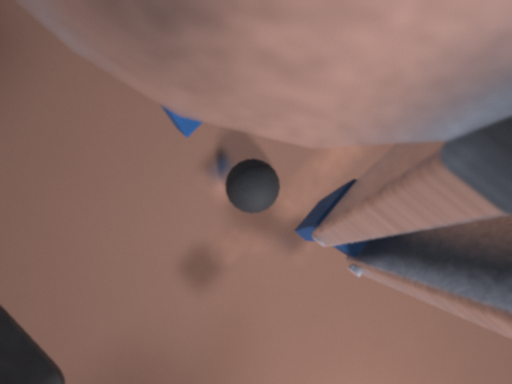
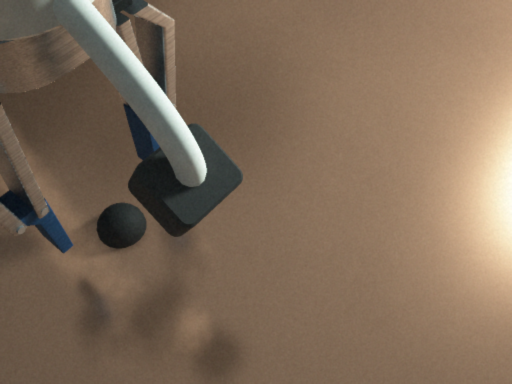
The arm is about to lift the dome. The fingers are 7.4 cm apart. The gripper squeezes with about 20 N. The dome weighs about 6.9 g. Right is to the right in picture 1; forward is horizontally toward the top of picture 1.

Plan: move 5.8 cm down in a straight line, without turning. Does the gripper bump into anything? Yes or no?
Yes
